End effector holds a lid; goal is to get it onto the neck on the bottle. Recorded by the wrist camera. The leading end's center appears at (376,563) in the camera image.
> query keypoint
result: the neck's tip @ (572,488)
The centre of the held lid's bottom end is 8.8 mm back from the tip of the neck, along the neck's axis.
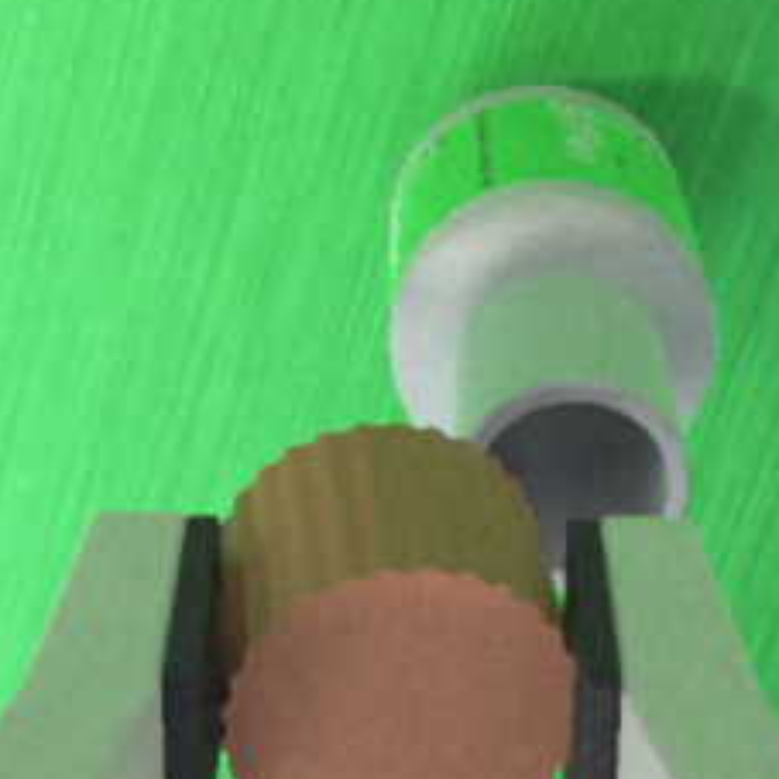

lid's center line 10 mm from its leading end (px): (391,651)
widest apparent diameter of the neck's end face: 237 px
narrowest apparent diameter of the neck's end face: 208 px
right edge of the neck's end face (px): (690,482)
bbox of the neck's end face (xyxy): [454, 382, 690, 590]
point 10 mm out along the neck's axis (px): (582,559)
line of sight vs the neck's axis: 31 degrees
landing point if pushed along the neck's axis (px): (378,500)
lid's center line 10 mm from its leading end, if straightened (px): (374,642)
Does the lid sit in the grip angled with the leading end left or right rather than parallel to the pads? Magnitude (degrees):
7 degrees left
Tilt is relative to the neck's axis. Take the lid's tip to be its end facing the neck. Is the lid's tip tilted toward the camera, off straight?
Yes.
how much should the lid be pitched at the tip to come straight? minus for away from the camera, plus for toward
-5°
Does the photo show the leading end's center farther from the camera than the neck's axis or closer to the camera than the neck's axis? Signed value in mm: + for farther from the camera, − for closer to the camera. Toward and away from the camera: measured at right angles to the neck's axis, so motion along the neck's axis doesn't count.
0
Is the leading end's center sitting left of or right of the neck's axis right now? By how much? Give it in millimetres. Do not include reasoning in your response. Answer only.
15 mm left
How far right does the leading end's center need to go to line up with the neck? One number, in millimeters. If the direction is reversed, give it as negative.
15
